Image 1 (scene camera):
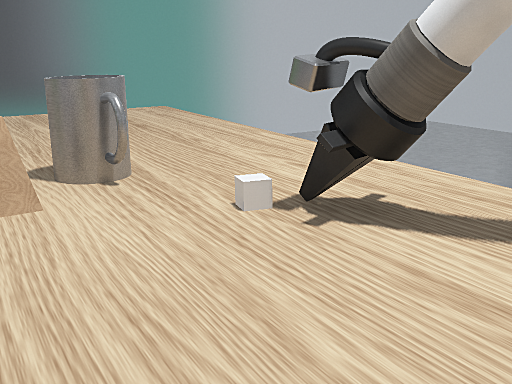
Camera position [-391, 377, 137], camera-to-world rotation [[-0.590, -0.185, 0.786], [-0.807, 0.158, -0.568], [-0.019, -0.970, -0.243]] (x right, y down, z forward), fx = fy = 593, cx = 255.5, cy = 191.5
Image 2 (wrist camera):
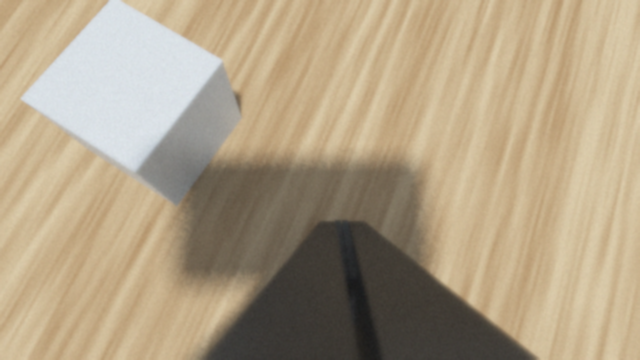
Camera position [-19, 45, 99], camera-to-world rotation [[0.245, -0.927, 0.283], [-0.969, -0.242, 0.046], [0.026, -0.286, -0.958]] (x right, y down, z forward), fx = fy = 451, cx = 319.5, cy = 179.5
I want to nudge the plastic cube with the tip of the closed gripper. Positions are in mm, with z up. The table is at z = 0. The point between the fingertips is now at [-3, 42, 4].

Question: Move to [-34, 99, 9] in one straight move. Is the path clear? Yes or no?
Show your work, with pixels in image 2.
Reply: Path of the gripper's tip: [340, 241] to [10, 322]
Height above the table: 4 mm to 9 mm
Nothing is in the way.
Answer: Yes

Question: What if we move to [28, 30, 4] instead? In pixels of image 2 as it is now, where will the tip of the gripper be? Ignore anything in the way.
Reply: [421, 126]
